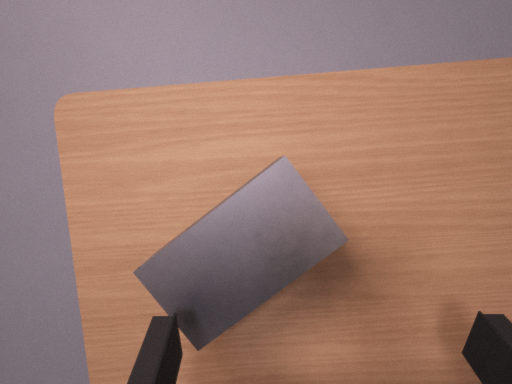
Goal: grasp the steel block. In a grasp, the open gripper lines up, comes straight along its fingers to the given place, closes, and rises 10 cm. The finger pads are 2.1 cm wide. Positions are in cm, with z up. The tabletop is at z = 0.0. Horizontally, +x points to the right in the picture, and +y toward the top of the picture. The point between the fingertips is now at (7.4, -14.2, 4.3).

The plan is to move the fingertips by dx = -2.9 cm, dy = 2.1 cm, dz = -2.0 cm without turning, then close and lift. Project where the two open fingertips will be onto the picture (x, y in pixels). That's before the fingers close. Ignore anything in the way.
(122, 259) and (370, 257)

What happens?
It swings in the fingers, since they grip too far from its center of mass.

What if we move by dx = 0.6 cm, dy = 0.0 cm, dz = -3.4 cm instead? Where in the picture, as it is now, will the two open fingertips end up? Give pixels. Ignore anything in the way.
(209, 294) and (432, 293)

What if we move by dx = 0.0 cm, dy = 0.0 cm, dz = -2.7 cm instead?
(194, 302) and (427, 300)
